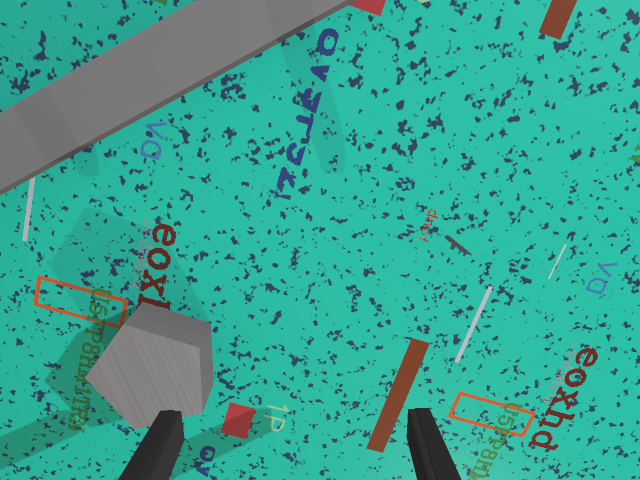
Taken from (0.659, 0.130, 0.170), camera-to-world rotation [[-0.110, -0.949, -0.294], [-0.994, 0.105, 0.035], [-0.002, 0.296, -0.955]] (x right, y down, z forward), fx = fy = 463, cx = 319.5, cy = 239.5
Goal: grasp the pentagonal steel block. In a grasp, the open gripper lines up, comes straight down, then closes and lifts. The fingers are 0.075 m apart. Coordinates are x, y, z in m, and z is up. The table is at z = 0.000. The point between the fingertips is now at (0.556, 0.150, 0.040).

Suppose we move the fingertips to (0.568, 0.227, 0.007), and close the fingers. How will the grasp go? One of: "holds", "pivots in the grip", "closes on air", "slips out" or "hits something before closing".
hits something before closing

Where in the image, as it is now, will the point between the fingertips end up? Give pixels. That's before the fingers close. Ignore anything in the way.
(104, 359)
